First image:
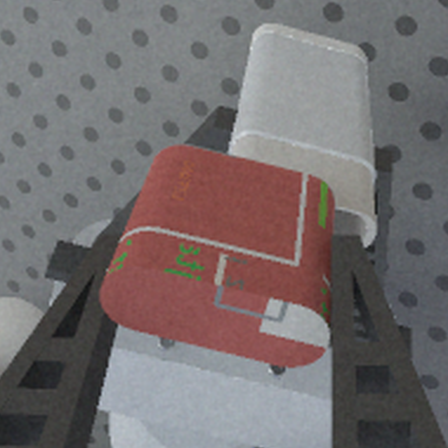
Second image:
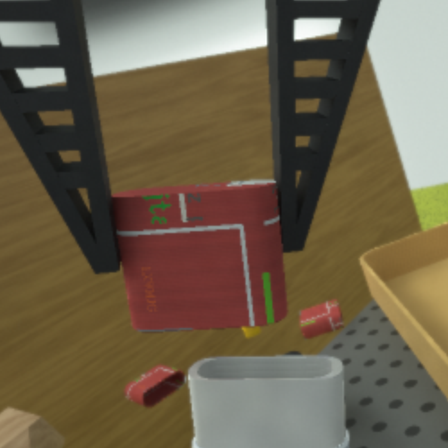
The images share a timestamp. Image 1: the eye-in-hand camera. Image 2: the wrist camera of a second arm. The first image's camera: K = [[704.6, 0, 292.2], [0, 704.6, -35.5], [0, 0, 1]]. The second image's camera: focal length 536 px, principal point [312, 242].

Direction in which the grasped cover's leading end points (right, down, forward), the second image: [0.08, 0.97, 0.24]
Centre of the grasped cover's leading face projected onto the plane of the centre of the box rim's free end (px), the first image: [247, 162]
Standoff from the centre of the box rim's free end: 6.9 mm
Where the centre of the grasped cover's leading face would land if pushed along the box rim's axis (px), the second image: [213, 347]
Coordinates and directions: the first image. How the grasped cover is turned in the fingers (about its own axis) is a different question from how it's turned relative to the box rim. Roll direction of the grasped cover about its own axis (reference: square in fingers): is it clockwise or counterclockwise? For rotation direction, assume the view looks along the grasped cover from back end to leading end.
Clockwise
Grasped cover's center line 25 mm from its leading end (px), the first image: [219, 295]
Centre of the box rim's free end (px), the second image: [265, 367]
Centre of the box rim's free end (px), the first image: [299, 217]
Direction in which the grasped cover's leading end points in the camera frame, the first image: [0.08, -0.38, 0.92]
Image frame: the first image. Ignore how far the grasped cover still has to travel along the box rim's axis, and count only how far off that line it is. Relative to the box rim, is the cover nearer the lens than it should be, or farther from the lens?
Nearer
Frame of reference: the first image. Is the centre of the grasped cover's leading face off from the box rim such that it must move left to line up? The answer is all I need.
No
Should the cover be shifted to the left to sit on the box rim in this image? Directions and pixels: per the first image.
No
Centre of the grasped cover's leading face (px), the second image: [210, 318]
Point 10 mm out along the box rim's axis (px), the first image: [296, 255]
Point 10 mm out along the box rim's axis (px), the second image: [261, 322]
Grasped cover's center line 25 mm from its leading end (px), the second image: [196, 207]
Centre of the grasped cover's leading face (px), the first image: [243, 186]
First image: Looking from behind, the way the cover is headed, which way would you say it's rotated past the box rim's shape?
Counterclockwise.
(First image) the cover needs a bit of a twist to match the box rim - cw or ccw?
cw
